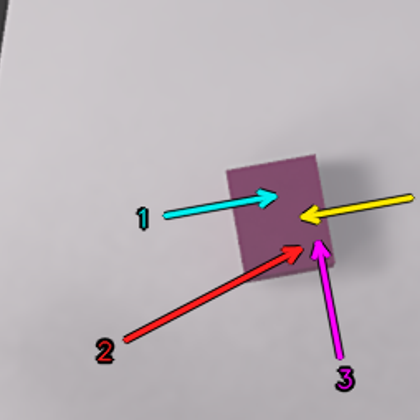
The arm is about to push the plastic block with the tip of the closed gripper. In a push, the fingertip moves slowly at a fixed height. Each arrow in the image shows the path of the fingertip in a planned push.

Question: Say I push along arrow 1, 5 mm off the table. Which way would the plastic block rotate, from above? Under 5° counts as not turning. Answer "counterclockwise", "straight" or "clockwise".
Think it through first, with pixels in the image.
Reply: The push goes from [165, 215] to [273, 196].
In the image, it goes mostly right.
The center of mass is at [280, 219].
The push's line passes above the center of mass.
Pushing right, above the center of mass, turns it clockwise.
Answer: clockwise
